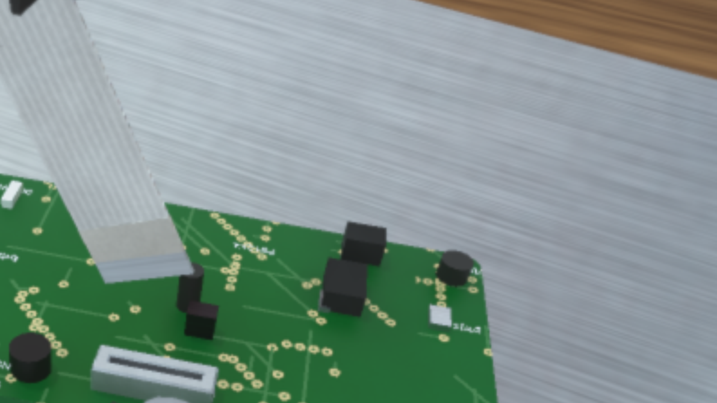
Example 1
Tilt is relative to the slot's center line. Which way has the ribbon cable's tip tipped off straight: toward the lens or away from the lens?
Toward the lens, by 3°.

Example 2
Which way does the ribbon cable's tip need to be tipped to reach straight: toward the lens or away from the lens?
Away from the lens, by 3°.

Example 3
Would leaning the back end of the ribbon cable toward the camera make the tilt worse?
No

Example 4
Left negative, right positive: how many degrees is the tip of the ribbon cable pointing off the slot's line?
25°

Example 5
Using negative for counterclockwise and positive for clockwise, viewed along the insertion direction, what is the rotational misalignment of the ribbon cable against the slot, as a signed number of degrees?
+7°

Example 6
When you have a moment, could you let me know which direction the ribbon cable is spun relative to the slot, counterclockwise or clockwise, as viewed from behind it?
Clockwise

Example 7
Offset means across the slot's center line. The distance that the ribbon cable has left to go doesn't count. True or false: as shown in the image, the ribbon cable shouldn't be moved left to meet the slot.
True

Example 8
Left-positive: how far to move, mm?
-2.3 mm
